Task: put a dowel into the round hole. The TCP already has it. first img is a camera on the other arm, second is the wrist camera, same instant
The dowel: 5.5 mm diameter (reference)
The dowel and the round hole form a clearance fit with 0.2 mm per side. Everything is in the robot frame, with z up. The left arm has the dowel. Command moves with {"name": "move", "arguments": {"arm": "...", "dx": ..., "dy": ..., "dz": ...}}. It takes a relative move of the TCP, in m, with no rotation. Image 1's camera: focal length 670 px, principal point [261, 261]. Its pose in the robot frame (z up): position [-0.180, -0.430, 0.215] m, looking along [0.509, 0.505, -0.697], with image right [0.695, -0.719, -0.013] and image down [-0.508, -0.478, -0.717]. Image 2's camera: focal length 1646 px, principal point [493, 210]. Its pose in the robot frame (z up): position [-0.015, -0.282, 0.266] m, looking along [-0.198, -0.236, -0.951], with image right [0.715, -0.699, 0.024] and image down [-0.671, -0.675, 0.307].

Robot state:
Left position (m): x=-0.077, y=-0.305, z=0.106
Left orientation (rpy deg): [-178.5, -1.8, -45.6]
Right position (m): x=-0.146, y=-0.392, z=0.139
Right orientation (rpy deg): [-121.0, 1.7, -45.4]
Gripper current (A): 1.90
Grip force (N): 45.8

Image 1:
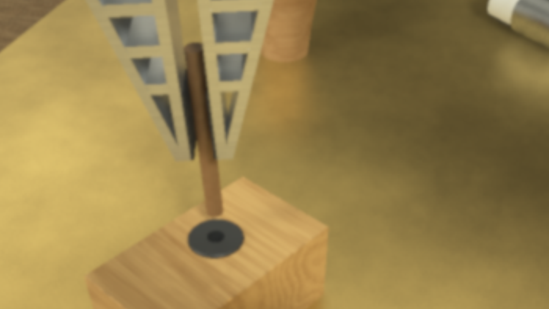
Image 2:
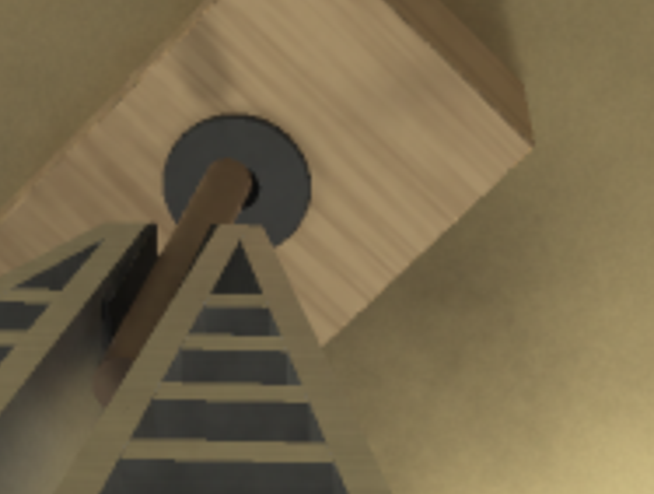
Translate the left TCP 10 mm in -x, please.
{"name": "move", "arguments": {"arm": "left", "dx": -0.010, "dy": 0.000, "dz": 0.000}}
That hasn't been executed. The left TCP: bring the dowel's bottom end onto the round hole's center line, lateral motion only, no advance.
{"name": "move", "arguments": {"arm": "left", "dx": -0.002, "dy": -0.002, "dz": 0.000}}
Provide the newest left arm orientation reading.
[-178.5, -1.8, -45.6]
